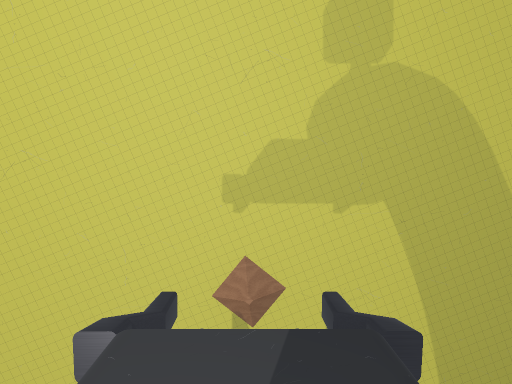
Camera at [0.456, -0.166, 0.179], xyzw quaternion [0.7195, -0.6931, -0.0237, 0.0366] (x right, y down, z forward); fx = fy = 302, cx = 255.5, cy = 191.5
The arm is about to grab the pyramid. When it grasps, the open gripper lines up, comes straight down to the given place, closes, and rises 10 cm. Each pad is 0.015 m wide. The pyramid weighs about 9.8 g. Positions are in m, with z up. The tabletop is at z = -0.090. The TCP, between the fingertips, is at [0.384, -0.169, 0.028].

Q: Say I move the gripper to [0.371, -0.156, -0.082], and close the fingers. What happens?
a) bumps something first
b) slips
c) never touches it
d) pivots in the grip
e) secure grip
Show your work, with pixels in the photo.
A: Open fingertips: [193, 262] and [278, 262]
Their height above the table: 0.008 m
Way in: clear.
Between the pads: nothing. They close 0.001 m short of it.
Answer: c
